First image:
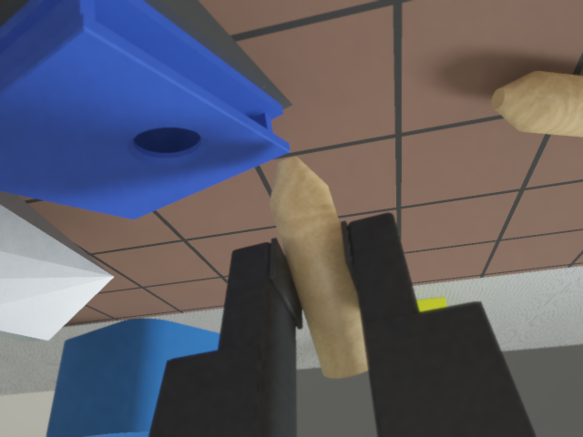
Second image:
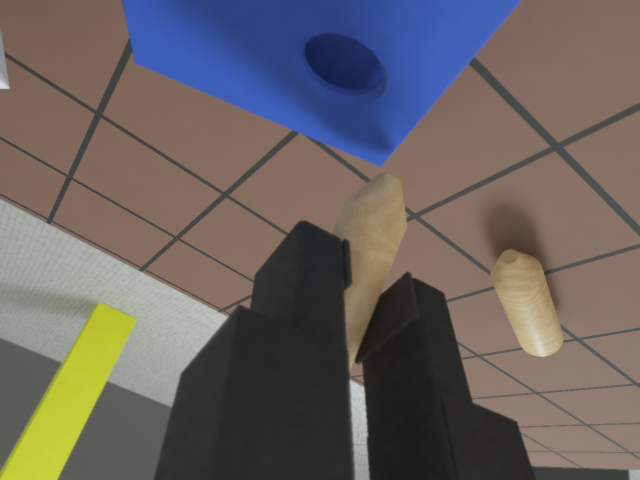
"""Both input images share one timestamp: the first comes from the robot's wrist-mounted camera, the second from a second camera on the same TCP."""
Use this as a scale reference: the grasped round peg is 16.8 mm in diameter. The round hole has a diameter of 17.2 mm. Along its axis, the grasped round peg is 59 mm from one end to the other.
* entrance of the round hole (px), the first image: x=168, y=147
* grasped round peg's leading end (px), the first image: x=287, y=160
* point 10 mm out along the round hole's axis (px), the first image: x=172, y=183
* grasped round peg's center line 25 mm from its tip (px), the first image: x=314, y=246
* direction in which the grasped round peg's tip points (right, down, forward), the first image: [-0.30, -0.95, 0.01]
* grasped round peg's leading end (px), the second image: x=390, y=177
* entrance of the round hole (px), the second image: x=339, y=72
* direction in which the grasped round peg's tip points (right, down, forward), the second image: [0.38, -0.93, 0.03]
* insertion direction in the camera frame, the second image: [0.31, -0.90, 0.32]
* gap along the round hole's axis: 5 mm
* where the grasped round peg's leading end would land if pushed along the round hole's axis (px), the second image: x=395, y=160
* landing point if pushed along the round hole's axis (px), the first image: x=284, y=143
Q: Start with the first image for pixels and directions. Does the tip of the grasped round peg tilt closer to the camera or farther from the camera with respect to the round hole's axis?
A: closer
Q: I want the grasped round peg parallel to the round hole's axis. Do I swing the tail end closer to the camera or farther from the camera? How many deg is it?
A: 15 deg closer
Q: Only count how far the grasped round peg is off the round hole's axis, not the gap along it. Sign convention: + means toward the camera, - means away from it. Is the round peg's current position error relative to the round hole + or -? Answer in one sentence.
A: The error is -.
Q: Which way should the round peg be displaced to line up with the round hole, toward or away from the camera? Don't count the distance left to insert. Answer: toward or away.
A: toward
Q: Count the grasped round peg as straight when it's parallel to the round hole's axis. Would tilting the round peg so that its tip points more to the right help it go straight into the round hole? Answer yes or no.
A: yes
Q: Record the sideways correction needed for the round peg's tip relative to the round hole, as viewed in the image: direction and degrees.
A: Right, 9°
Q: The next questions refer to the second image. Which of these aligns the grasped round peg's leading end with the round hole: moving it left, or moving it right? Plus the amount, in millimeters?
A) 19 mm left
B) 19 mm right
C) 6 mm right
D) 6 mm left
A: A
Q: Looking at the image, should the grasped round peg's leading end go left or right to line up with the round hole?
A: left
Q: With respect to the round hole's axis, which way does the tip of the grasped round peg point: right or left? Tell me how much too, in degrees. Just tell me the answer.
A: 3 deg right
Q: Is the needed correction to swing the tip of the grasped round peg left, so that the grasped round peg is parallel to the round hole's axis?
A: yes
